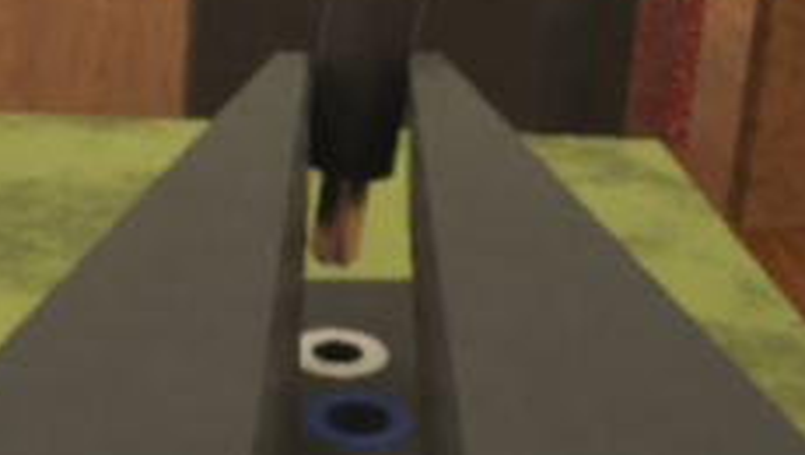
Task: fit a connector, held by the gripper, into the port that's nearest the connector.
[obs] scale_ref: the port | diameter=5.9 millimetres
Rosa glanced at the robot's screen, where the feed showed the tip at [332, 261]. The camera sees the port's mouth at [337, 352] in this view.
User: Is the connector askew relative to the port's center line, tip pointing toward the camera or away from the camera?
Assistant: Toward
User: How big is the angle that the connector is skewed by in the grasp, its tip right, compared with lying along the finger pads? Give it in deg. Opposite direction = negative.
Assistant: -9
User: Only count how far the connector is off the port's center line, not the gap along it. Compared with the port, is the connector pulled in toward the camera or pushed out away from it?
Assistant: Pushed out
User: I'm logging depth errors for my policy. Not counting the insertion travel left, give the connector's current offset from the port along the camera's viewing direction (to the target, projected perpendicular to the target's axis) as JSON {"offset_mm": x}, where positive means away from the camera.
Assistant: {"offset_mm": 1}
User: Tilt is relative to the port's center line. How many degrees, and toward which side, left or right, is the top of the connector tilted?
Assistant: 5 degrees, right
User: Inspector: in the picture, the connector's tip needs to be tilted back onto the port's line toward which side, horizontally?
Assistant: Right
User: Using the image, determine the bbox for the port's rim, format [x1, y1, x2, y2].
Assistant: [310, 340, 364, 364]
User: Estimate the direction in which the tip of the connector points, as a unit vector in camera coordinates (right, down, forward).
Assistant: [-0.16, 0.97, 0.18]
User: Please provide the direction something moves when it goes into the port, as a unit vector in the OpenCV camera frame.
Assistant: [-0.07, 0.97, 0.24]
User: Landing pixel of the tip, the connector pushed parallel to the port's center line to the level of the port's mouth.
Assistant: [326, 345]
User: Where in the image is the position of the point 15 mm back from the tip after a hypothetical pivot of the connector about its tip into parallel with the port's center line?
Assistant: [341, 132]
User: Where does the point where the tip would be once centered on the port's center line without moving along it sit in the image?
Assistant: [343, 267]
